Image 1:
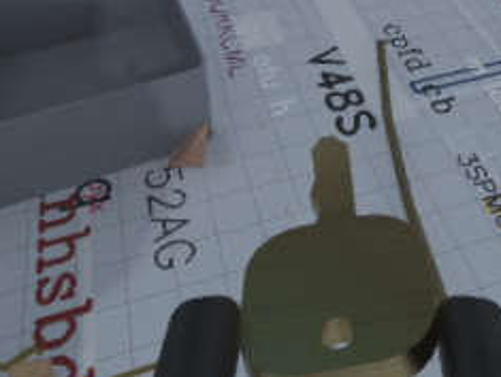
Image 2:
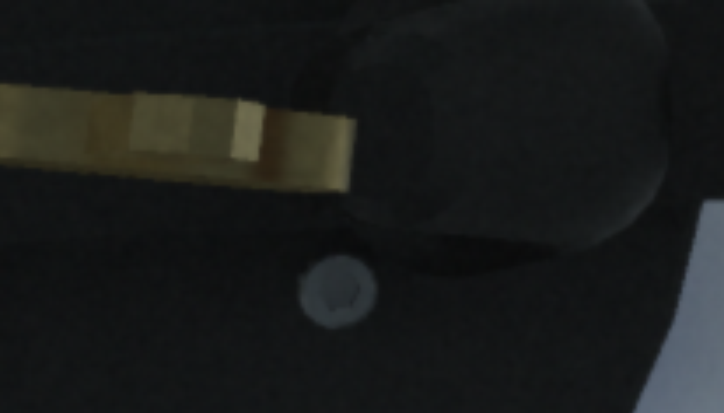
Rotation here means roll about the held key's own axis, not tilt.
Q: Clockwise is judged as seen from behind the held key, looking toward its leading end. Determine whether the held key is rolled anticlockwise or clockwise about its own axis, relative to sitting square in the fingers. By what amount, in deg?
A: 9° anticlockwise
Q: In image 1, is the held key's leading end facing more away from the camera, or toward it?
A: Away
